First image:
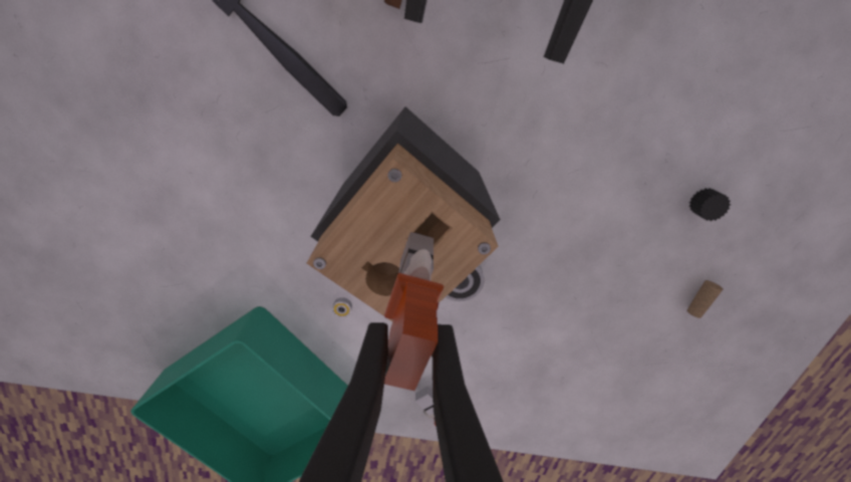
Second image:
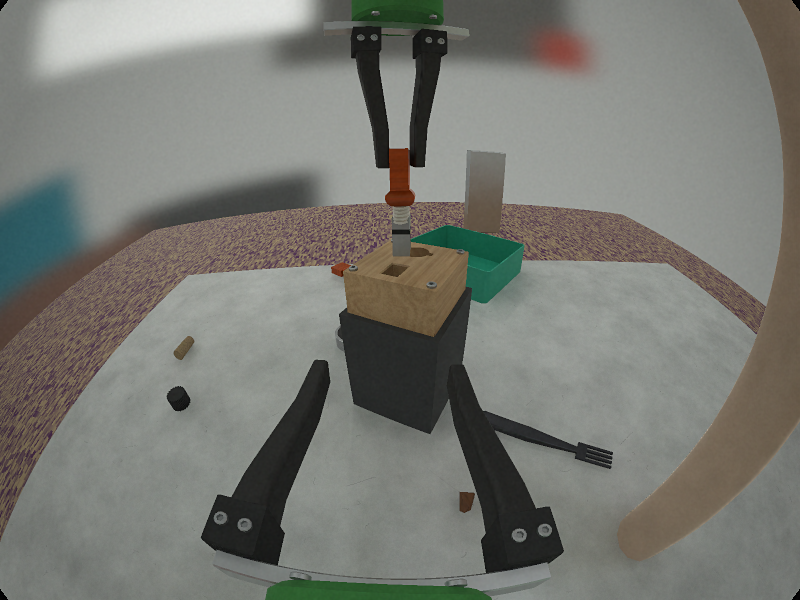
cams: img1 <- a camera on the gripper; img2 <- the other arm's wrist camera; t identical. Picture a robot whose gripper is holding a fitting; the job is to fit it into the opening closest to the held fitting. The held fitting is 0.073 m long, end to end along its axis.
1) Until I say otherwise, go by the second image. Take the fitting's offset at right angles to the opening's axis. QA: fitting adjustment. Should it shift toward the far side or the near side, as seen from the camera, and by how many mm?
Near side, 5 mm
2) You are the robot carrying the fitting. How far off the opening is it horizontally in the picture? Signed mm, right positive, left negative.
+5 mm
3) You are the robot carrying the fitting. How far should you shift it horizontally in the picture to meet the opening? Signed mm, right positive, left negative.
-5 mm
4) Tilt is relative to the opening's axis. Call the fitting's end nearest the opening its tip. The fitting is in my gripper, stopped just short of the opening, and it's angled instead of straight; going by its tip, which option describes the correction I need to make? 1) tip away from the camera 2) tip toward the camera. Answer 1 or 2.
1
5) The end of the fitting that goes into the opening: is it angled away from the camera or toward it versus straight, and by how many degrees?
Toward the camera, 6.1°
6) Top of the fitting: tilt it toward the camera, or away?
Toward
